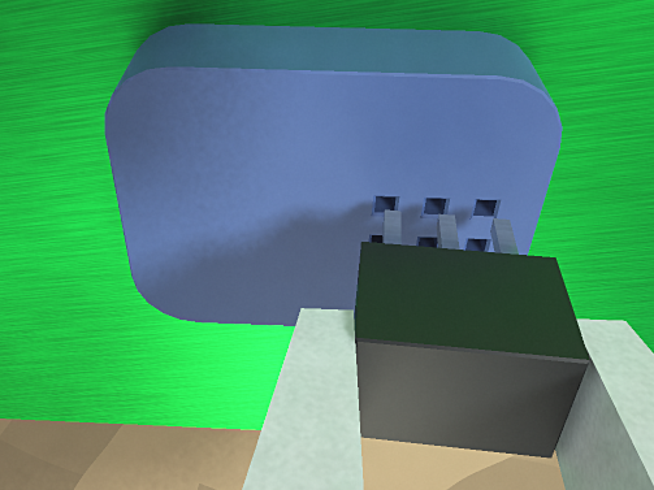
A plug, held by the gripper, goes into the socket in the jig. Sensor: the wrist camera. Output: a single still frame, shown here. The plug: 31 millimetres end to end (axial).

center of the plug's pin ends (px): x=441, y=242
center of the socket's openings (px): x=431, y=227
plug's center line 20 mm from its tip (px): x=451, y=334
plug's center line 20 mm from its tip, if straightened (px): x=462, y=340
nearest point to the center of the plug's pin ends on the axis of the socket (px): x=437, y=255
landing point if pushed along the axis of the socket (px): x=435, y=215
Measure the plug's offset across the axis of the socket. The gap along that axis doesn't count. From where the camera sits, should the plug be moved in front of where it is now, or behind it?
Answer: behind
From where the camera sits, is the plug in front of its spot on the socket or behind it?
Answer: in front
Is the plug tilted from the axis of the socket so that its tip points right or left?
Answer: right
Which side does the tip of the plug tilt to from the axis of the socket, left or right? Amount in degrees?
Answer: 3.4° right
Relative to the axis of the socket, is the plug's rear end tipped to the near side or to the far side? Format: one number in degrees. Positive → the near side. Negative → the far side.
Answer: +4.0
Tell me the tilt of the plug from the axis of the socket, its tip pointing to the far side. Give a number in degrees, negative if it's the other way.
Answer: +4.0
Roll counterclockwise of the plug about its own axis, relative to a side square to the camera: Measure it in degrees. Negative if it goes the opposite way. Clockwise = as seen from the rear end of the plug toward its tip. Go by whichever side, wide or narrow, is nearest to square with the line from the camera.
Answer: -12.8
